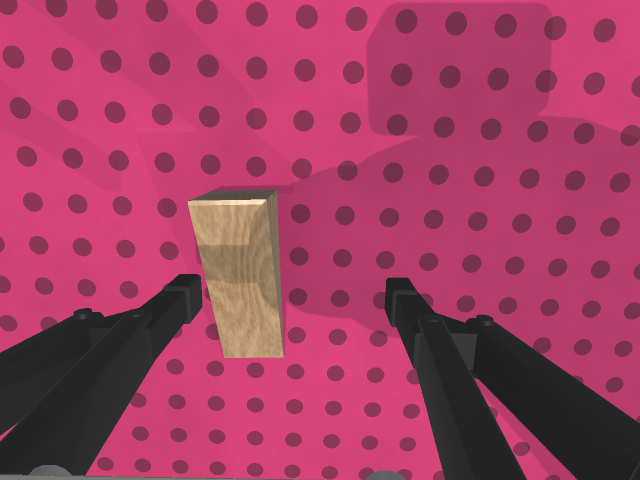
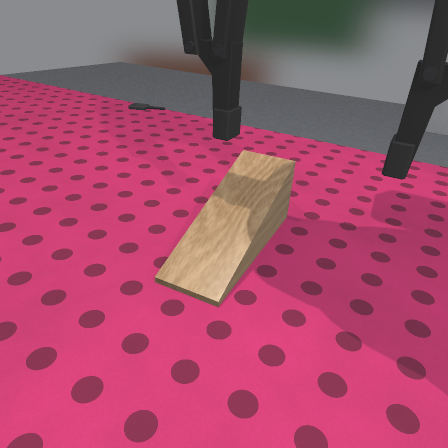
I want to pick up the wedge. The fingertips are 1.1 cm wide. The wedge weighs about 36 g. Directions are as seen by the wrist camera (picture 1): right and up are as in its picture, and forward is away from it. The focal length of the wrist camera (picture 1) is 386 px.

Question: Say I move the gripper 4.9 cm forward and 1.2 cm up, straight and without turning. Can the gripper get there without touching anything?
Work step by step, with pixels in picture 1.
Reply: Path of the gripper's tip: (293, 292) to (300, 256)
Height above the table: 5.4 cm to 0.3 cm
After 2.7 cm, a finger hits the wedge at (202, 255).
Answer: No.

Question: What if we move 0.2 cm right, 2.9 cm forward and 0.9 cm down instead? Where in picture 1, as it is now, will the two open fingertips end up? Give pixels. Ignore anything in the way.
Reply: (225, 303) and (378, 305)

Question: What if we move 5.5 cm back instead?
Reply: (133, 321) and (423, 326)
